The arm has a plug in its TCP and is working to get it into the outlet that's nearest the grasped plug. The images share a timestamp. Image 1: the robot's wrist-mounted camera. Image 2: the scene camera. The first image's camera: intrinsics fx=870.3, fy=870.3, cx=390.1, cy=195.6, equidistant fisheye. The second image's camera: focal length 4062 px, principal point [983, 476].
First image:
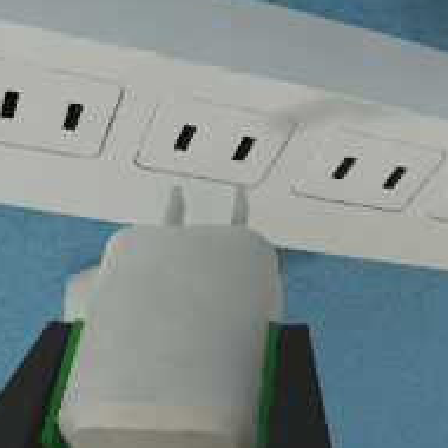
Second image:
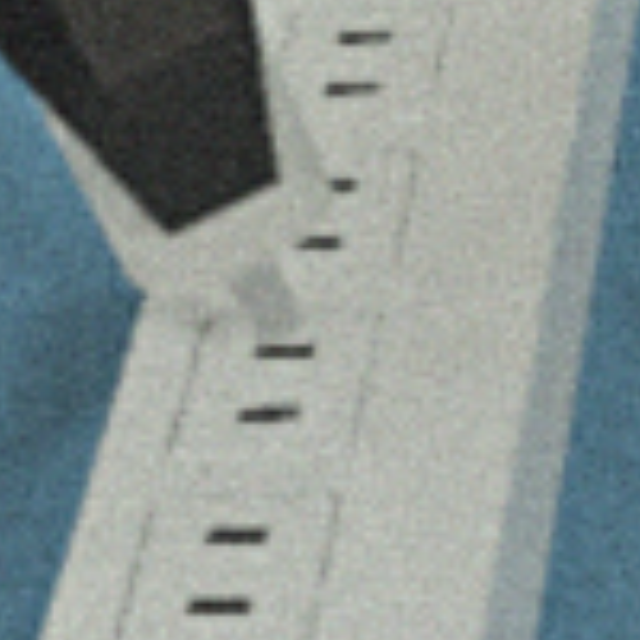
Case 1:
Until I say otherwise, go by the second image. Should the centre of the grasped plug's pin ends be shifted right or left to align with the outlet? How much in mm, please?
left, 0.5 mm
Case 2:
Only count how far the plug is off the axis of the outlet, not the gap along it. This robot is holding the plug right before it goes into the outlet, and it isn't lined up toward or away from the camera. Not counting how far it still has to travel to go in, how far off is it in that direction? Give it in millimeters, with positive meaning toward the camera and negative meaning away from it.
+1.3 mm
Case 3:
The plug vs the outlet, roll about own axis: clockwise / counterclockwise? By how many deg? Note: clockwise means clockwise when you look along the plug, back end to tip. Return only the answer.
counterclockwise, 27 degrees
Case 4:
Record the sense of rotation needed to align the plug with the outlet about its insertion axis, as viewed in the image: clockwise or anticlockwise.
clockwise
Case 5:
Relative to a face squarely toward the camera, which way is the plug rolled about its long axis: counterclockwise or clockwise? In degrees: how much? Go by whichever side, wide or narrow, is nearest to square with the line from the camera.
counterclockwise, 2 degrees
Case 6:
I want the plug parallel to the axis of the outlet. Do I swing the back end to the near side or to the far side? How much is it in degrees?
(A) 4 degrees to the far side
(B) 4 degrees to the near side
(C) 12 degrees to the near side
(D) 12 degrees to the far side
D
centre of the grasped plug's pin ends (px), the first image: [211, 196]
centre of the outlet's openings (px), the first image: [214, 143]
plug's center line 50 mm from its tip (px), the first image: [170, 411]
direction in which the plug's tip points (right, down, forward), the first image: [-0.01, -0.66, 0.75]
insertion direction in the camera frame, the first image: [-0.18, -0.79, 0.59]
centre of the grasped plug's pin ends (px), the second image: [263, 302]
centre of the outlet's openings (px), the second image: [277, 382]
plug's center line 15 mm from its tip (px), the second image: [224, 223]
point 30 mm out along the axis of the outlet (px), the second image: [233, 183]
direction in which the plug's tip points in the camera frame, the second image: [0.17, 0.59, 0.79]
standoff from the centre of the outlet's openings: 13.1 mm
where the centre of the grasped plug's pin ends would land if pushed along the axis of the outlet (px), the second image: [282, 387]
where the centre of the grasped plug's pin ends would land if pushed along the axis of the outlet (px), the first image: [208, 145]
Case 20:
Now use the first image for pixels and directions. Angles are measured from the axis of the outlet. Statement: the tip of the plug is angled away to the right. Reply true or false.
true
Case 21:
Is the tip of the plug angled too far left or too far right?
Too far right
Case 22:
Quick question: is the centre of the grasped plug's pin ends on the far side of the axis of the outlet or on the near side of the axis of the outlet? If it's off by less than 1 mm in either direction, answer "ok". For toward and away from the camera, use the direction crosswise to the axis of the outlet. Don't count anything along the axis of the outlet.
ok
